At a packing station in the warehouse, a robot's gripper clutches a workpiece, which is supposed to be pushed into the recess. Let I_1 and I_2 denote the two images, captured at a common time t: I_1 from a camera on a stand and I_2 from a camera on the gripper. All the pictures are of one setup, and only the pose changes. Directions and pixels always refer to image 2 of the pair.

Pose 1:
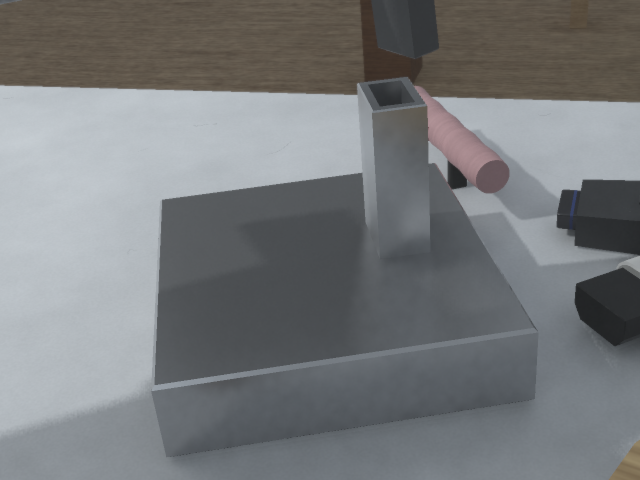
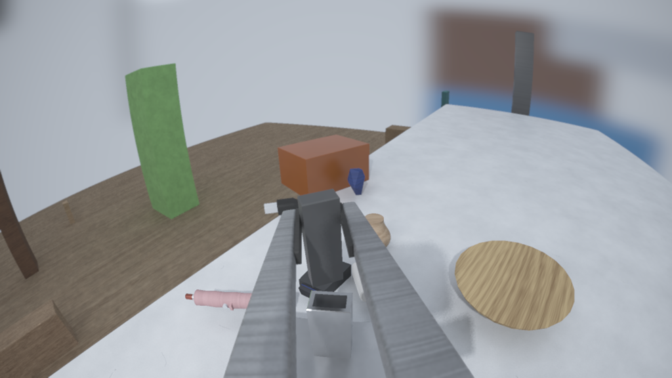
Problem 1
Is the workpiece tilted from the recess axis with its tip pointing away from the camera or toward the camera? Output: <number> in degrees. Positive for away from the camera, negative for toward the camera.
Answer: 5

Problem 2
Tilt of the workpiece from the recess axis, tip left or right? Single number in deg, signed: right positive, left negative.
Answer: 1
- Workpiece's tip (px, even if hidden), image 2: (325,278)
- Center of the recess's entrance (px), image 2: (330,301)
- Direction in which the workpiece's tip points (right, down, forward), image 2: [0.04, 0.87, 0.49]
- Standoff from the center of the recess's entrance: 10 mm

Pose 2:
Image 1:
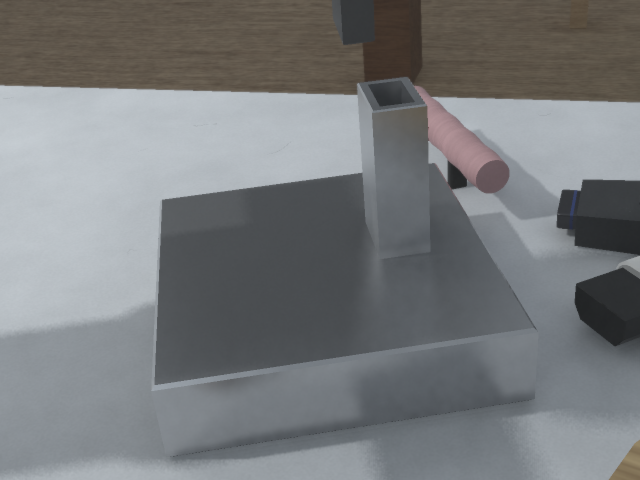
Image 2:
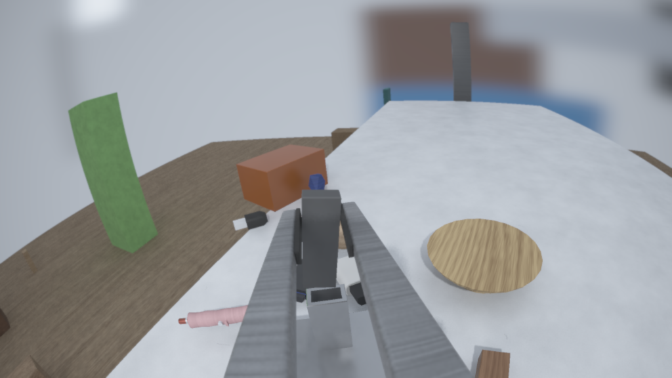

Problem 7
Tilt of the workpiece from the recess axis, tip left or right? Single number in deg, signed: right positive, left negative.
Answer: -8
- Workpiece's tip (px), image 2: (319,282)
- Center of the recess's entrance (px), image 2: (326,294)
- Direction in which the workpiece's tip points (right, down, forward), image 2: [-0.05, 0.92, 0.39]
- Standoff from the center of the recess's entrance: 16 mm

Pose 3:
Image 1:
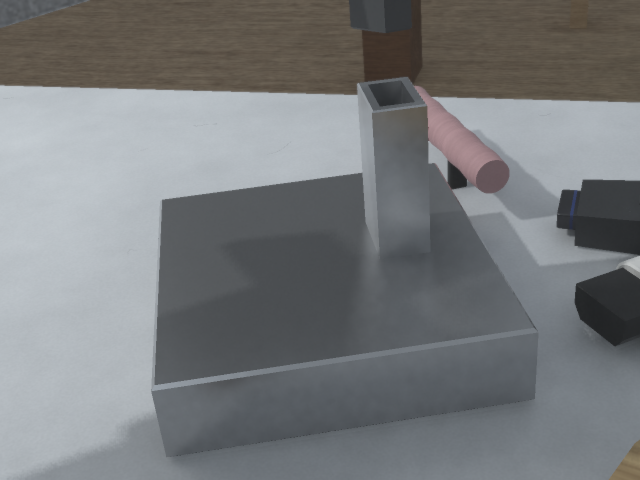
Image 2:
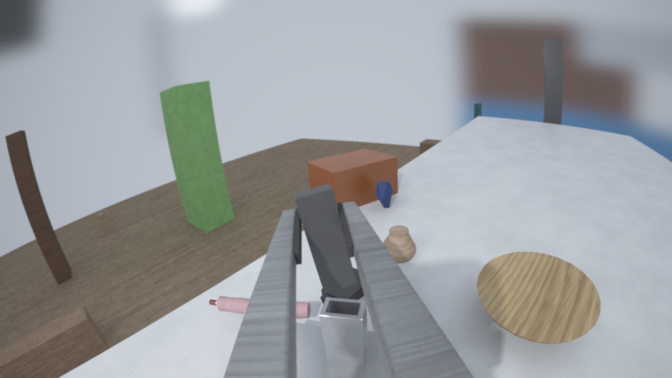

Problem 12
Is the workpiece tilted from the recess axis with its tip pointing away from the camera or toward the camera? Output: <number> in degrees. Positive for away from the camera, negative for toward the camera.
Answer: -4

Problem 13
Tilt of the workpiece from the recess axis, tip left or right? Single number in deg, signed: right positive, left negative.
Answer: 8
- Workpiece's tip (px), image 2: (339,284)
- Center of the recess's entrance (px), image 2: (343,307)
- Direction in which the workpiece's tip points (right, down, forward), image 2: [0.23, 0.93, 0.29]
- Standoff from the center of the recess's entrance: 16 mm

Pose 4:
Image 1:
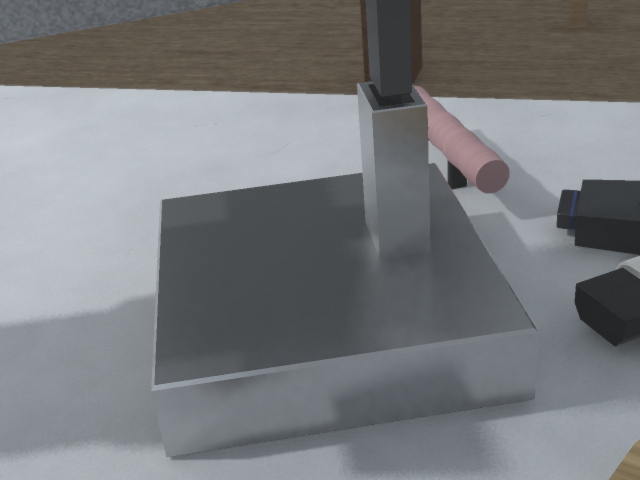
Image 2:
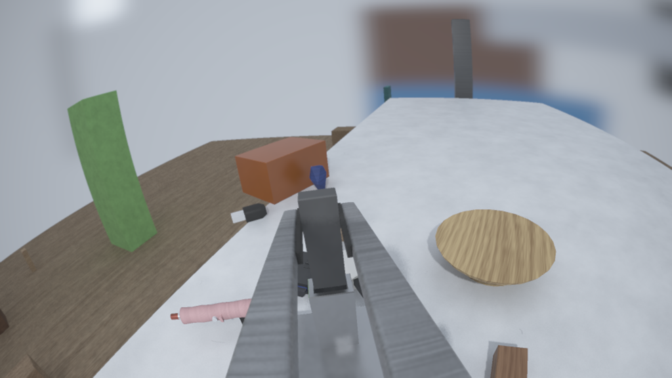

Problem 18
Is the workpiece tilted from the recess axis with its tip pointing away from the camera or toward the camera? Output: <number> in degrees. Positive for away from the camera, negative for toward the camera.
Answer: 0

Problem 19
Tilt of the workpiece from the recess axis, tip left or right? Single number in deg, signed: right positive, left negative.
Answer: 0
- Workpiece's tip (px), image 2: (329,282)
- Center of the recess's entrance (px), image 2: (330,285)
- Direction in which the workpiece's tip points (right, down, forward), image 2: [0.09, 0.91, 0.40]
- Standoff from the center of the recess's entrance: 2 mm
